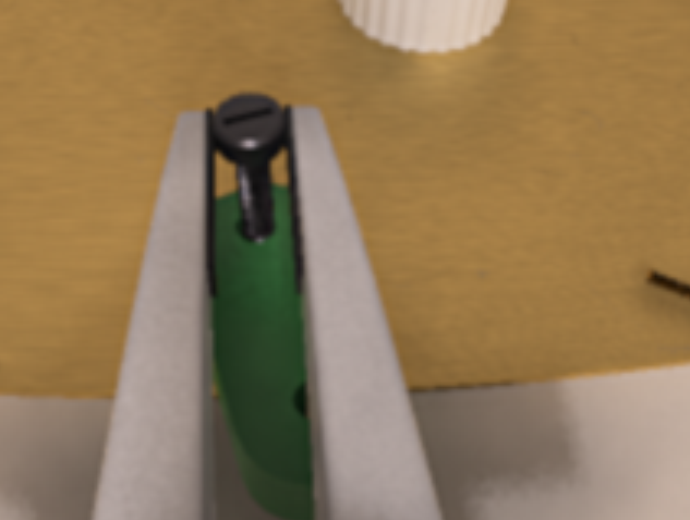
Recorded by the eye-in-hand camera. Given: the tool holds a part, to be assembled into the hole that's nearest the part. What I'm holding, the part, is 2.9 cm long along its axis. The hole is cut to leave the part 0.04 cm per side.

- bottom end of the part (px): (259, 228)
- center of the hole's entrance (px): (255, 225)
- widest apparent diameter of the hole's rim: 39 px
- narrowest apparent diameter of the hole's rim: 32 px
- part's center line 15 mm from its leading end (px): (253, 173)
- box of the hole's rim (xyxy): [235, 209, 274, 242]
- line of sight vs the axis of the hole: 34 deg
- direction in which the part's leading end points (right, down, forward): [0.07, 0.71, 0.70]
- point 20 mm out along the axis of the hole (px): (251, 155)
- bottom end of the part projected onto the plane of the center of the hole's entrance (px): (259, 229)
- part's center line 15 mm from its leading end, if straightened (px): (256, 176)
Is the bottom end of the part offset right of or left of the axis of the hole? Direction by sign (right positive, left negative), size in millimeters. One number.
0.7
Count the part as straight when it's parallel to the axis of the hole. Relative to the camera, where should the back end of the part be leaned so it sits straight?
Toward the camera
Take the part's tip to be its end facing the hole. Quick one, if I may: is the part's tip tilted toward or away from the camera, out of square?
Toward
